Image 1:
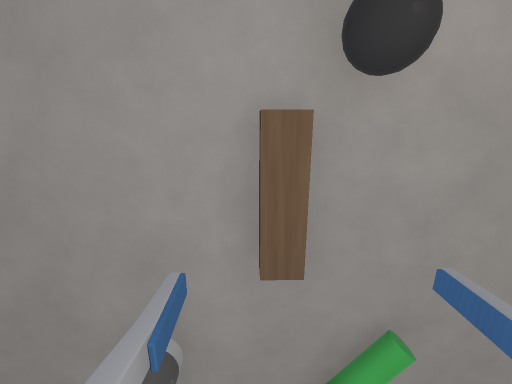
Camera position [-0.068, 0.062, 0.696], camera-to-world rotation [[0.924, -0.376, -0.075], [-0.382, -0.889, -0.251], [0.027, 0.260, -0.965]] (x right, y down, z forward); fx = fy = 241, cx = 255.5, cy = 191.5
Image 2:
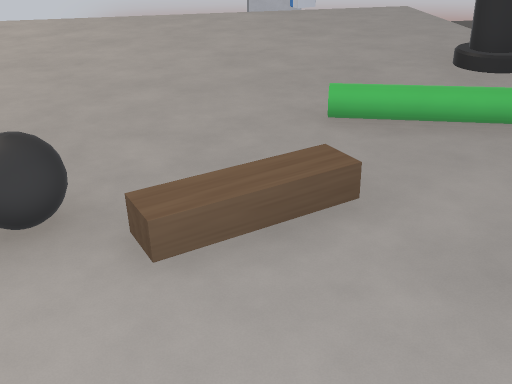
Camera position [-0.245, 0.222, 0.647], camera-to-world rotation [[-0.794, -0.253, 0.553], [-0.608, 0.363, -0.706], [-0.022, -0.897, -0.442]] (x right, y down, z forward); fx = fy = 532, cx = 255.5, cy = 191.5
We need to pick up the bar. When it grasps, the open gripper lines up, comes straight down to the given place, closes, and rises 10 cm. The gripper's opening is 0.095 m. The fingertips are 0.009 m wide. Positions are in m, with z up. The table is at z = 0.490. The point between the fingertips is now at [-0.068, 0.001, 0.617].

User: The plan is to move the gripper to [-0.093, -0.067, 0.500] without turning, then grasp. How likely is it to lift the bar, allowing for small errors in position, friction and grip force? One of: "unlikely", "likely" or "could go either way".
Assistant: likely

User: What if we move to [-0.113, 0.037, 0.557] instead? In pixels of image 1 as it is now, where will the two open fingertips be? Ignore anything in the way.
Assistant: [117, 197] and [277, 196]

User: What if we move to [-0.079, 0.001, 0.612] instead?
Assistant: [164, 284] and [398, 280]
